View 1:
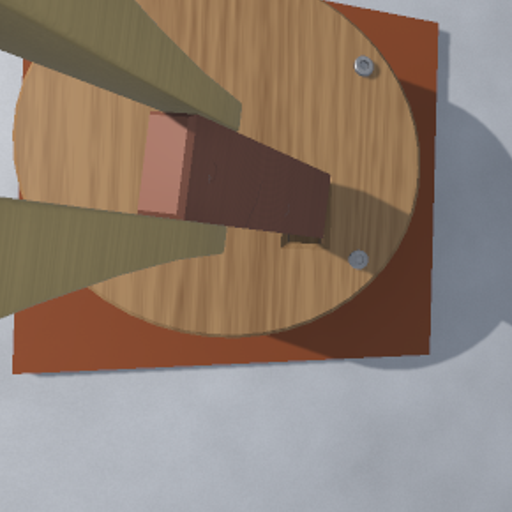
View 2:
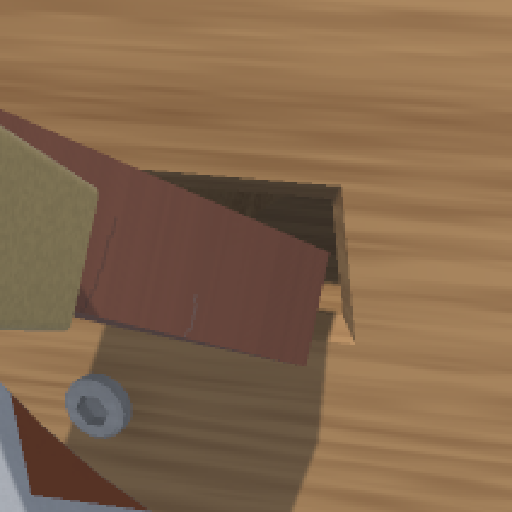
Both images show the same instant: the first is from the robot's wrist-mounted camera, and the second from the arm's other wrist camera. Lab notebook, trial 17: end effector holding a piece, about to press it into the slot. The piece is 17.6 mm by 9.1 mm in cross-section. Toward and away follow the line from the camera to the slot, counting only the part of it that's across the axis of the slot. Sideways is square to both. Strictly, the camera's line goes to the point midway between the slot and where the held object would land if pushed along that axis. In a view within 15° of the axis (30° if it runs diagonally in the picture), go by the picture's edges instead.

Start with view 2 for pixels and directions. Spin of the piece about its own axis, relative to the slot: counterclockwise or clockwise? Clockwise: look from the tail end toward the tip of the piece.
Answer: clockwise
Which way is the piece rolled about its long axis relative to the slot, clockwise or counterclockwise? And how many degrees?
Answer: 6° clockwise
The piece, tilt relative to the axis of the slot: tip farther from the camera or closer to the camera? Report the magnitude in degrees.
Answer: 19° farther
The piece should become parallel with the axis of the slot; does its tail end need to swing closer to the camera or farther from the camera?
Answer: farther
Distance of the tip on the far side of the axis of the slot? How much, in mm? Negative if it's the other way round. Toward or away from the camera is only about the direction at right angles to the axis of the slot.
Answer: 0
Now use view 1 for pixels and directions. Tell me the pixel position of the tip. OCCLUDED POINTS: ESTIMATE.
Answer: [313, 205]
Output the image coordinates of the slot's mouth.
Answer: [306, 210]
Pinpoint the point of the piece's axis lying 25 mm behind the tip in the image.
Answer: [260, 190]
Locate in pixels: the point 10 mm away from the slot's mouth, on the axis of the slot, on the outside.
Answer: [307, 207]
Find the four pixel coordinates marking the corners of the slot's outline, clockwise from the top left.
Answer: [289, 177], [325, 179], [324, 243], [287, 242]
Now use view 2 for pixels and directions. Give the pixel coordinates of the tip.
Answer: [220, 290]
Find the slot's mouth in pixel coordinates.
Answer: [223, 255]
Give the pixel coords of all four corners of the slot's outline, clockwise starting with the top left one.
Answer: [112, 187], [323, 205], [334, 323], [130, 302]
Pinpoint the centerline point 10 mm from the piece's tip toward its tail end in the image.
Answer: [158, 270]
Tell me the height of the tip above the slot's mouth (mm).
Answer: 4
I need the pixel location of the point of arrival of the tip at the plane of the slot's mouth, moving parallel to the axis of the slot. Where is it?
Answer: [241, 274]
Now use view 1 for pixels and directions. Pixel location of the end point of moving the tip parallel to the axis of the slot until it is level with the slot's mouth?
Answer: [312, 206]
